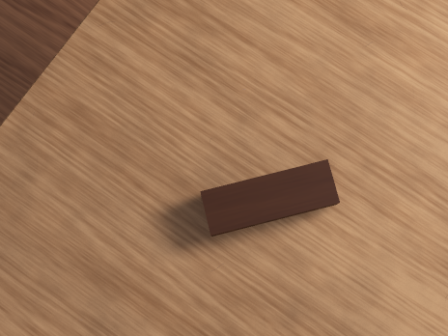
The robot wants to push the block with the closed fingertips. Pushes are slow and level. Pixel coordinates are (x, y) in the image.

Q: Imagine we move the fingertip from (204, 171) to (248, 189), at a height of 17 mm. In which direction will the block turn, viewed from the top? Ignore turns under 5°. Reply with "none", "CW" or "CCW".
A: CCW
